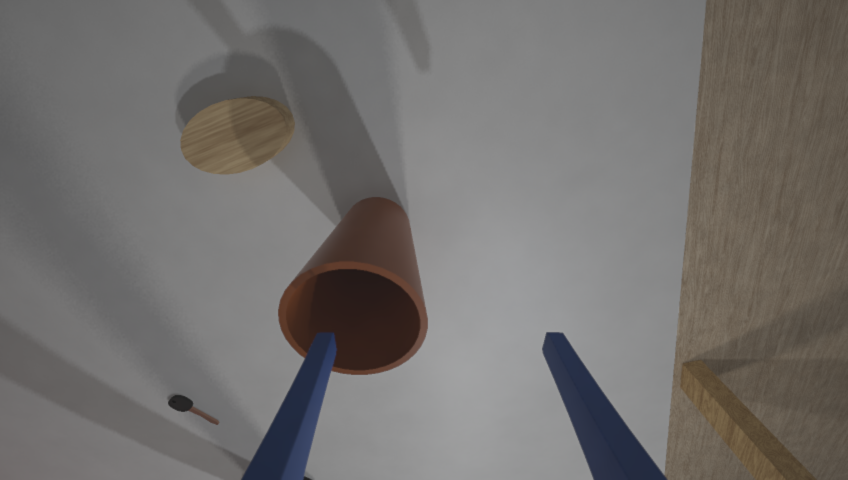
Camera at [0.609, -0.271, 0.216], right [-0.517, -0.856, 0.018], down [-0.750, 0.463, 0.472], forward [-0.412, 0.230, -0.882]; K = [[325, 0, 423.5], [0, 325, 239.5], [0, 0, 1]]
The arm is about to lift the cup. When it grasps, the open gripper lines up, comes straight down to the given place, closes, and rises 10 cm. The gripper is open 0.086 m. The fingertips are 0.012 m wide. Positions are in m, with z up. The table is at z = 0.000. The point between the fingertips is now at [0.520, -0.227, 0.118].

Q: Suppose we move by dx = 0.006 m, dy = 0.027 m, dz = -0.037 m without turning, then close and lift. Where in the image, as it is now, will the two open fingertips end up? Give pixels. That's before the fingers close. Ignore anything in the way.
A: [302, 301] and [467, 301]

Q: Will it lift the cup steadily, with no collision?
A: No

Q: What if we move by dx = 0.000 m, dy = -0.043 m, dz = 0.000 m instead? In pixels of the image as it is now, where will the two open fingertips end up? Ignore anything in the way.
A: [424, 296] and [648, 297]

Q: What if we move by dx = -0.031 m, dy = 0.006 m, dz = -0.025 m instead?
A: [374, 346] and [538, 345]

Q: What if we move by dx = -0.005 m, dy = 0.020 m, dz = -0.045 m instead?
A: [330, 299] and [485, 299]

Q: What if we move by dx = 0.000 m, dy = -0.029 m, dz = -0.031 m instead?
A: [397, 268] and [578, 269]

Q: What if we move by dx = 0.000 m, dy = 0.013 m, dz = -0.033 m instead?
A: [329, 302] and [497, 302]

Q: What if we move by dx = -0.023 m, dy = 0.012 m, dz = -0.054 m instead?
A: [363, 305] and [507, 305]

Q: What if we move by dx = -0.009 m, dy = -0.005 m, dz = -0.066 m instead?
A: [376, 265] and [520, 265]

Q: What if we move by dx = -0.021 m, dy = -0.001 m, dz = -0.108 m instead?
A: [387, 248] and [505, 248]
